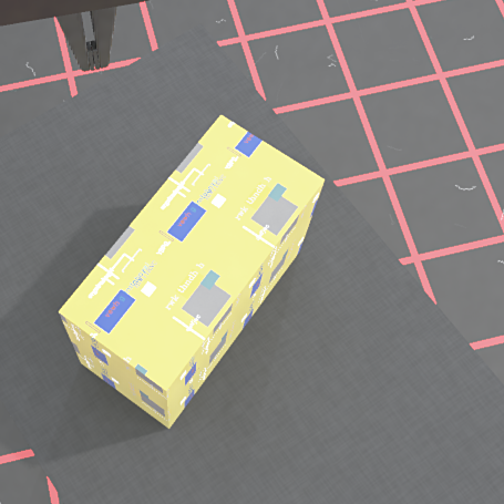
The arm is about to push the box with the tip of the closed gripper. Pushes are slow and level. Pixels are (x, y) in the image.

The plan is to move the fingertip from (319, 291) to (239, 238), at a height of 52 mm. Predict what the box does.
It slides, and turns counterclockwise by about 25° (seen from above).
